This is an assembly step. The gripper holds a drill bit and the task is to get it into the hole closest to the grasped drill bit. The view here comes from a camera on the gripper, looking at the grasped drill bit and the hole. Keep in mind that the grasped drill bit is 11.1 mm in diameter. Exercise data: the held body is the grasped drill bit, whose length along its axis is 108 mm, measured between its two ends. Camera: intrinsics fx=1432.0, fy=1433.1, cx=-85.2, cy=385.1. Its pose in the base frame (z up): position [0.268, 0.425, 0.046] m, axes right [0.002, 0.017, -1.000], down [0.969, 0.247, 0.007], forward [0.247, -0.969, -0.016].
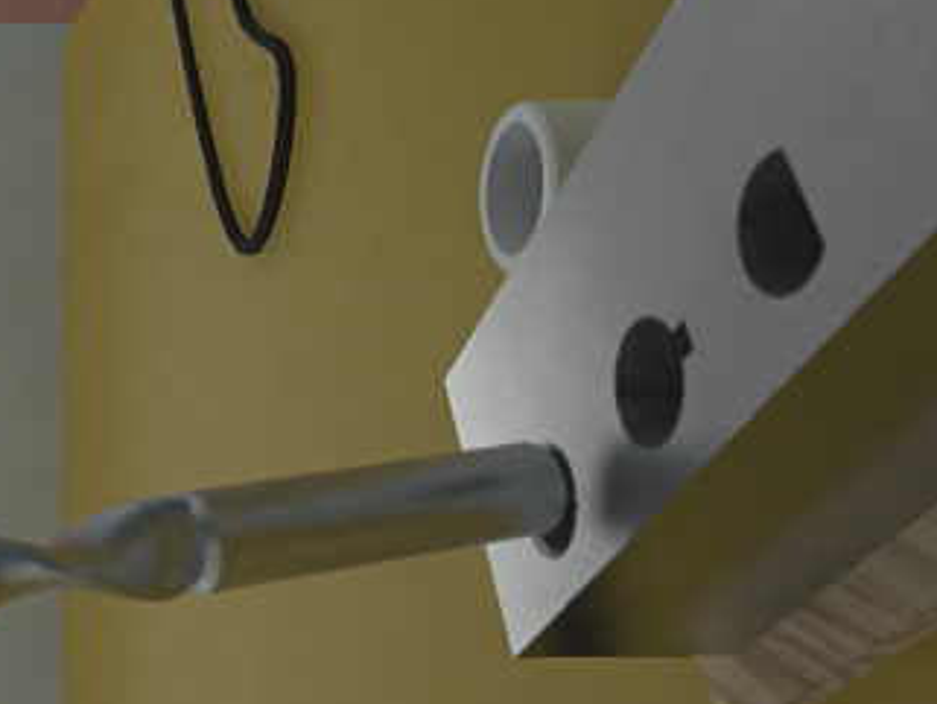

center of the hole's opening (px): [549, 500]
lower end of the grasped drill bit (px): [536, 487]
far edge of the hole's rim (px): [526, 500]
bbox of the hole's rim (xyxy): [526, 449, 573, 553]
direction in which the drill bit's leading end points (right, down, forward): [0.93, -0.10, 0.36]
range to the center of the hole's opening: 19.1 cm
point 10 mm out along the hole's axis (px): [467, 501]
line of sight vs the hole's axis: 65.3°
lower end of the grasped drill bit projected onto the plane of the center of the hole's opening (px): [567, 486]
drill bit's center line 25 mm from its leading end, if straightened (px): [326, 488]

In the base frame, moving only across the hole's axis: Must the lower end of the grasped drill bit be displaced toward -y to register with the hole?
yes

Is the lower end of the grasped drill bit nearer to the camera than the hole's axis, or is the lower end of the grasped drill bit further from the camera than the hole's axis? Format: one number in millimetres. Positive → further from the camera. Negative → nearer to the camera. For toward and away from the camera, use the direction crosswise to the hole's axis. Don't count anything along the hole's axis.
-4.8

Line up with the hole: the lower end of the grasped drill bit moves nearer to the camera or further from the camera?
further

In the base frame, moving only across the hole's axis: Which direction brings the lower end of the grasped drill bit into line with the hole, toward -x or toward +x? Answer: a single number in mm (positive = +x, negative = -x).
3.1

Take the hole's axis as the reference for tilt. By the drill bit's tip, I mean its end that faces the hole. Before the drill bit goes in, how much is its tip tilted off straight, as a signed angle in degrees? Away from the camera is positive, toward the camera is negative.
+19.9°

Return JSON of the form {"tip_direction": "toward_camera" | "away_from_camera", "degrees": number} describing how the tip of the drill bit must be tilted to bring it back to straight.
{"tip_direction": "toward_camera", "degrees": 19.9}

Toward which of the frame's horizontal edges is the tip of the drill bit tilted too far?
Toward the top edge

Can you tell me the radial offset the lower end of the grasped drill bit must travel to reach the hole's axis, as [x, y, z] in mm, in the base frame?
[3.1, -4.0, 0.0]

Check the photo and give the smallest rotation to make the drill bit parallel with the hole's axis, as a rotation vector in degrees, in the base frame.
[21, 0, 0]

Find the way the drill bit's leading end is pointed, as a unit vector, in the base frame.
[-0.01, -0.36, -0.93]
